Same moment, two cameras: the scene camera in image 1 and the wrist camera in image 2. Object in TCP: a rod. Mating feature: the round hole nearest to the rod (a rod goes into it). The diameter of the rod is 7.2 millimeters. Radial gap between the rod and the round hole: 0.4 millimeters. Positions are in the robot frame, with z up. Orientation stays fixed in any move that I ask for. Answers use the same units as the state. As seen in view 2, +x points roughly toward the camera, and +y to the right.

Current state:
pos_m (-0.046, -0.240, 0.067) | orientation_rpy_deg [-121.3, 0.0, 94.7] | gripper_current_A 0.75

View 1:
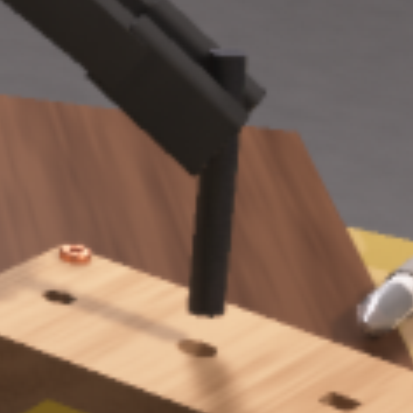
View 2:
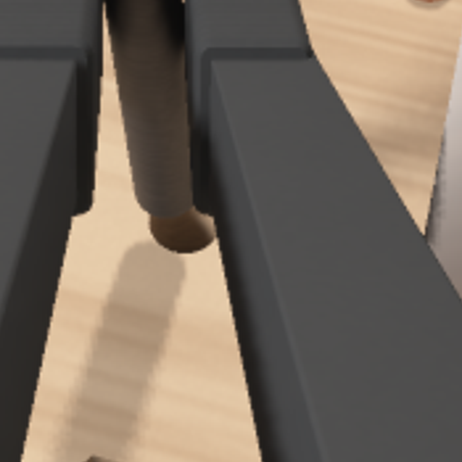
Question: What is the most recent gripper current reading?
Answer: 0.75 A
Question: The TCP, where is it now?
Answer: (-0.046, -0.240, 0.067)
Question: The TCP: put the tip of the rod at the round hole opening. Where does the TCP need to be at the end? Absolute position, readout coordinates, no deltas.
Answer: (-0.046, -0.238, 0.060)
